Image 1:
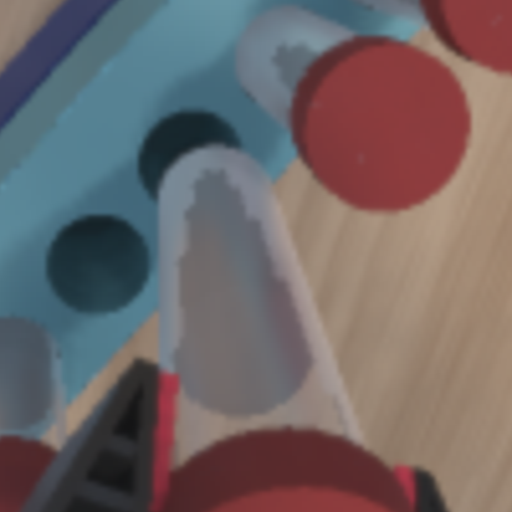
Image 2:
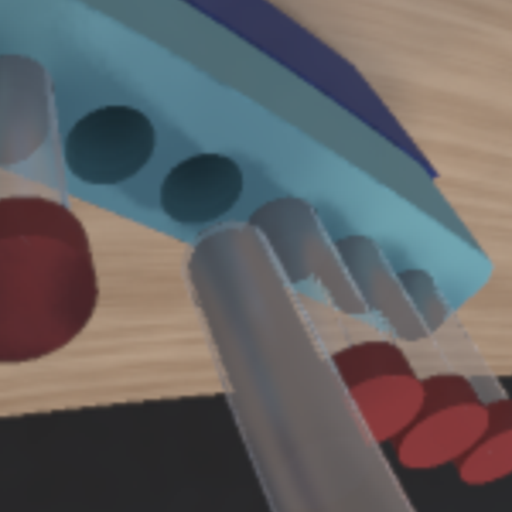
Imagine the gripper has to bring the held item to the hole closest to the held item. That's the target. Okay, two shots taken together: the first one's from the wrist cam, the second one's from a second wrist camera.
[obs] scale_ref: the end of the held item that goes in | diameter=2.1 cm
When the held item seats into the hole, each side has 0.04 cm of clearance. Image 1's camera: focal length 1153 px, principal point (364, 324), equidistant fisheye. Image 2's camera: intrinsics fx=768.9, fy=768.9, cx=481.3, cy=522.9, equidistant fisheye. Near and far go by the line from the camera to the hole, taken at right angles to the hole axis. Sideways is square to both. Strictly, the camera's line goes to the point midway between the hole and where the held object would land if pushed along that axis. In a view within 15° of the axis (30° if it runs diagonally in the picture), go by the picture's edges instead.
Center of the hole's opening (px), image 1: (191, 162)
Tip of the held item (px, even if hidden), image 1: (216, 202)
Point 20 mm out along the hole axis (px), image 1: (206, 187)
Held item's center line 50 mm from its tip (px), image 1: (233, 301)
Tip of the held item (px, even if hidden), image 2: (224, 258)
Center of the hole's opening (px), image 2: (201, 189)
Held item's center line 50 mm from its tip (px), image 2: (290, 403)
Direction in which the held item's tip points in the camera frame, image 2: [-0.46, -0.76, 0.46]
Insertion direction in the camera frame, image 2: [-0.45, -0.82, 0.37]
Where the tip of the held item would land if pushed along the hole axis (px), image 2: (198, 192)
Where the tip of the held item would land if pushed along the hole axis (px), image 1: (194, 165)

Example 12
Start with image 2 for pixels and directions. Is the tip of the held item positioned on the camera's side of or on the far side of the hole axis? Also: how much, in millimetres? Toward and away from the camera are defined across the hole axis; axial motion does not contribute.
Far side, 0.4 mm

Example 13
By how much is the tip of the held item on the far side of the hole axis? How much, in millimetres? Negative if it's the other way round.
0.4
